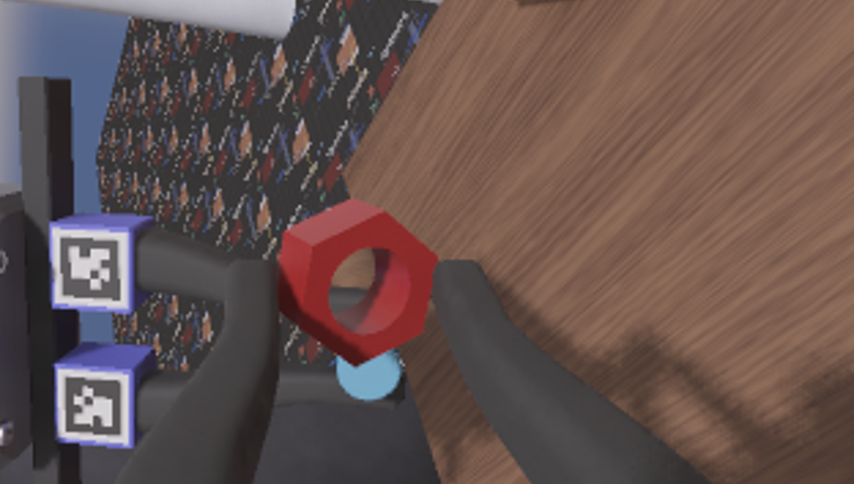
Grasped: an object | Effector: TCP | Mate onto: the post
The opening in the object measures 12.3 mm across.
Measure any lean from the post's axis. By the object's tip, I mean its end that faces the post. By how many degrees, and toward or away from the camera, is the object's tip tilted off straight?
5 degrees, toward the camera.
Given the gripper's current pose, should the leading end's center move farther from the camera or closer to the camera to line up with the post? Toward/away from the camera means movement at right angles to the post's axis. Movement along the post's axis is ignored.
Farther
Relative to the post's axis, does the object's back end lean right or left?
Right
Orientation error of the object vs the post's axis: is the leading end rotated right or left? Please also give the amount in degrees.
25 degrees left
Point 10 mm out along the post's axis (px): (371, 391)
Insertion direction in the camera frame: [0.07, -0.25, 0.97]
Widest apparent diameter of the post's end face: 63 px
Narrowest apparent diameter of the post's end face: 59 px
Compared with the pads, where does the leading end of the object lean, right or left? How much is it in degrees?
20 degrees left
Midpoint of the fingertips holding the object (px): (352, 277)
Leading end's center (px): (337, 272)
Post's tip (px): (369, 371)
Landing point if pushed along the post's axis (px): (336, 240)
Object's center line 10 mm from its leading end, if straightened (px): (338, 289)
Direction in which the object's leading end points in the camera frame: [-0.36, -0.27, 0.89]
